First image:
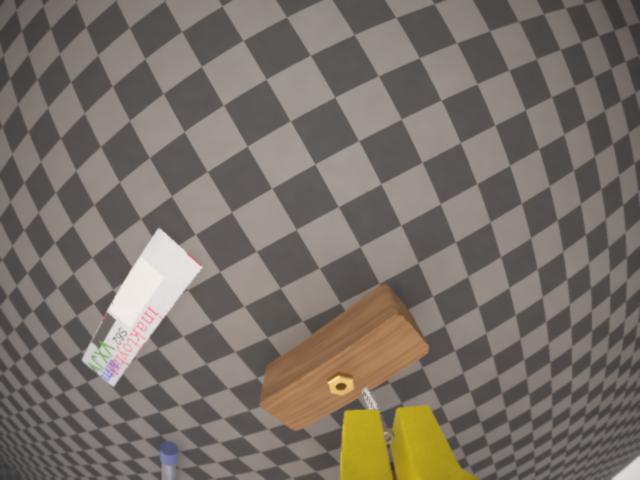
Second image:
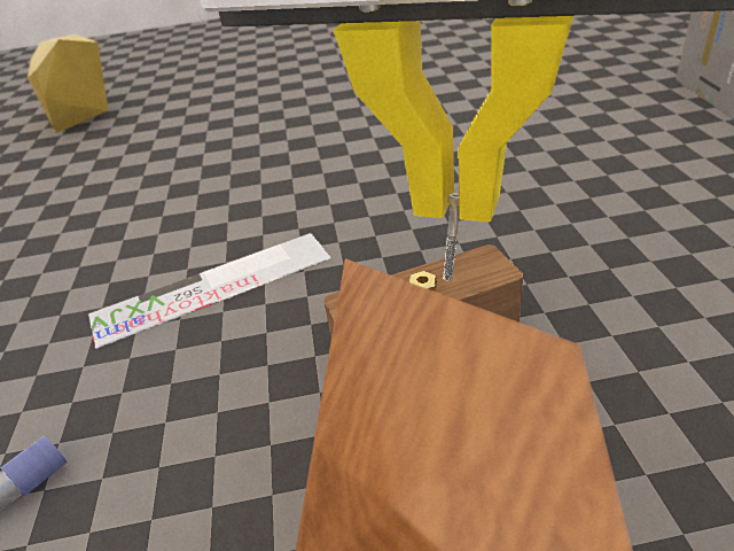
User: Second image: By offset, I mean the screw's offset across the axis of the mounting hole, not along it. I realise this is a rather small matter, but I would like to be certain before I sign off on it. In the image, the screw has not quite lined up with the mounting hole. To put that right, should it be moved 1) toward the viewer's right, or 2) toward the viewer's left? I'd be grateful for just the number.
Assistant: 2
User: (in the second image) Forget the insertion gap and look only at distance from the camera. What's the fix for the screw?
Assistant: Move it away from the camera.
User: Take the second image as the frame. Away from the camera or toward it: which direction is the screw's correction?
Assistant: Away from the camera.
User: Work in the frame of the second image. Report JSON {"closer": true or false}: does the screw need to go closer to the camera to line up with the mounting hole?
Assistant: {"closer": false}
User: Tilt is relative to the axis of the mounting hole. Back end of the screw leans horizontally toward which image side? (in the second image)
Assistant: Right
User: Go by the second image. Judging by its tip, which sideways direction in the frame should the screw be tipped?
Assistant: Right
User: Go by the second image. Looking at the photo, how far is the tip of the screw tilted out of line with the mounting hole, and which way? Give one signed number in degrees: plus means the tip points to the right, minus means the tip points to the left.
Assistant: -6.5°
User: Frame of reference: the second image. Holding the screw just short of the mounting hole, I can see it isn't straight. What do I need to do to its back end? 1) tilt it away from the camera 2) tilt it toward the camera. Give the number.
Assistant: 2
